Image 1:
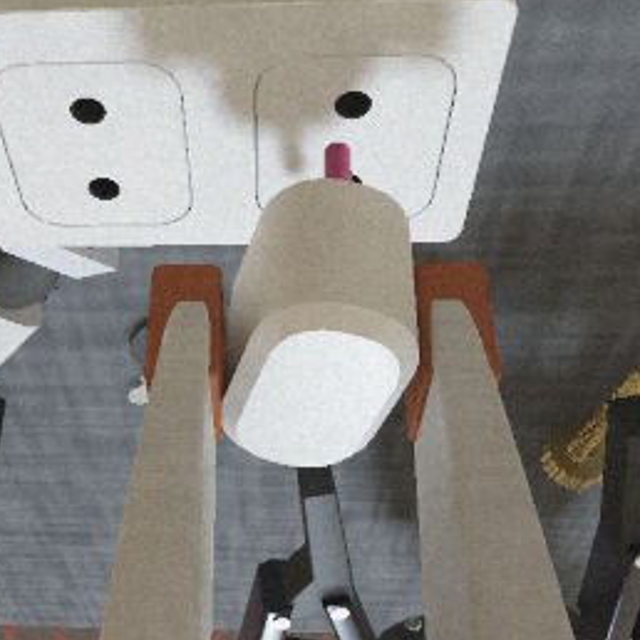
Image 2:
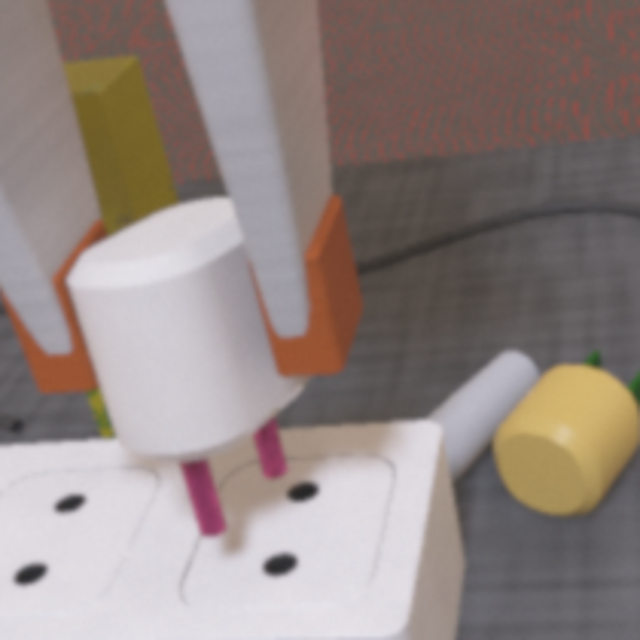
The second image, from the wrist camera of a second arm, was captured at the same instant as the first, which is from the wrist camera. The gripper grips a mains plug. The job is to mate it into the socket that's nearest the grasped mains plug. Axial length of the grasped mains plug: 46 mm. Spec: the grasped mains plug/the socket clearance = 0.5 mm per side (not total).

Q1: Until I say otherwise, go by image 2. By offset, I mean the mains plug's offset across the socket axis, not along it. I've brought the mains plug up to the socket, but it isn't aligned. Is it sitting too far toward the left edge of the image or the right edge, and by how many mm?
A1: The left edge, 6.1 mm
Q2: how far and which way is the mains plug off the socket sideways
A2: 6.1 mm left
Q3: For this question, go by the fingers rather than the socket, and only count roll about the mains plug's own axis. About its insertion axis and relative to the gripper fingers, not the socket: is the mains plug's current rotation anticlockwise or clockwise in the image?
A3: clockwise
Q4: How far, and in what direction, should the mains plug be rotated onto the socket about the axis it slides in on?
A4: 17 degrees counterclockwise
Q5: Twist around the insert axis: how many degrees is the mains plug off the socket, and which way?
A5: 17°, clockwise
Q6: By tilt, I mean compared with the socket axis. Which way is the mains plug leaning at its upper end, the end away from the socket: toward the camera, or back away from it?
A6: Back away from it
